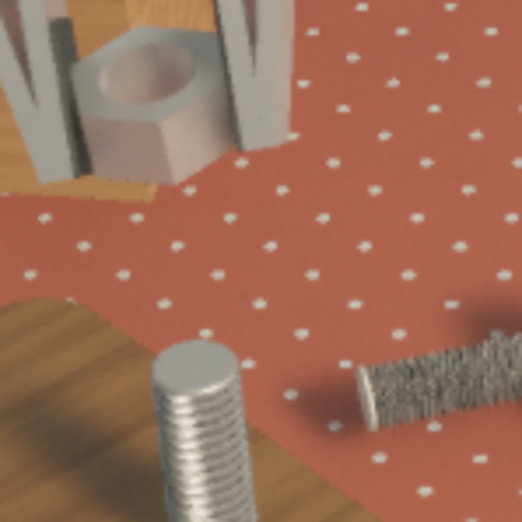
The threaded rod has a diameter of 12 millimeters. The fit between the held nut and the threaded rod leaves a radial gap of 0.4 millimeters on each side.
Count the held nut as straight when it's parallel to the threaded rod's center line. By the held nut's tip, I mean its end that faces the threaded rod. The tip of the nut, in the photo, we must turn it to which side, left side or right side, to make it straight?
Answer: left
